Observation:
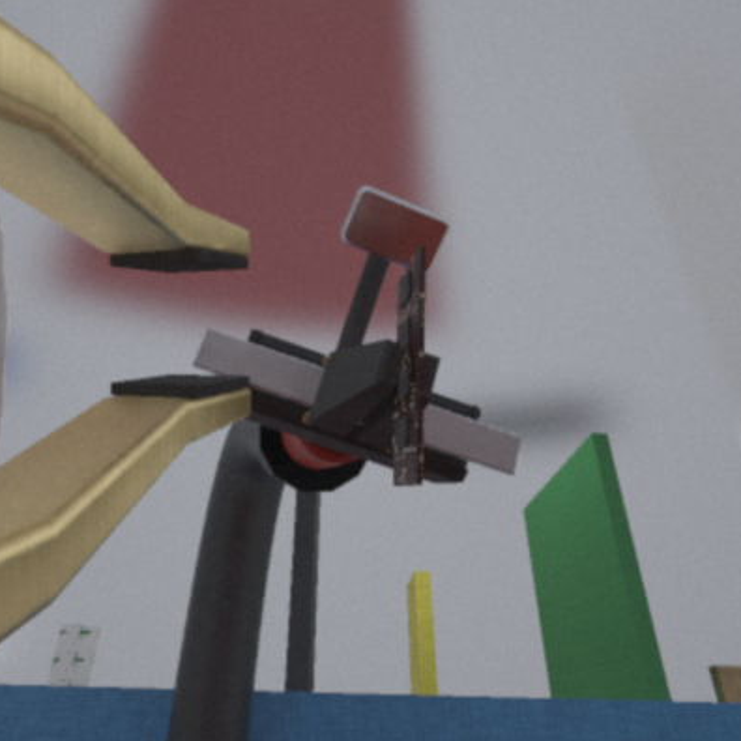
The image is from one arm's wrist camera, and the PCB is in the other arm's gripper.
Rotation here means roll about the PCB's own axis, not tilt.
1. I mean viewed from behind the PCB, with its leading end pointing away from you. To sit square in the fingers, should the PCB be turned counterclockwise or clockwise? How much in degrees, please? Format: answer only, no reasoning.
14 degrees counterclockwise
